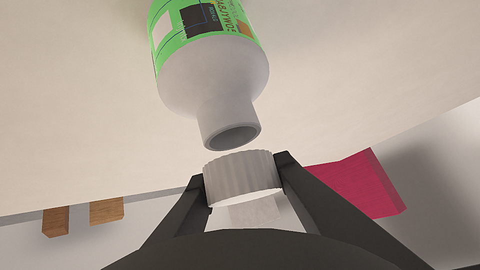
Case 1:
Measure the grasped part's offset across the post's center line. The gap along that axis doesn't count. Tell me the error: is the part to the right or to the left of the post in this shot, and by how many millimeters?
To the left, 1.8 millimeters
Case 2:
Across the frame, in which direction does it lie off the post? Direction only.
left
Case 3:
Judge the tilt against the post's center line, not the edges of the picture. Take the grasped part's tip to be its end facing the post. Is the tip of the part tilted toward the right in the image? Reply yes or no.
yes
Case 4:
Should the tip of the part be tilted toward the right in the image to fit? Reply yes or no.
no
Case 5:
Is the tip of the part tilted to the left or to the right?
The tip is tilted to the right.
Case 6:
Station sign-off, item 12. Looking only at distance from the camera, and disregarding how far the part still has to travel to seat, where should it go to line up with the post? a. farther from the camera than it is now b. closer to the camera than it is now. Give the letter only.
b
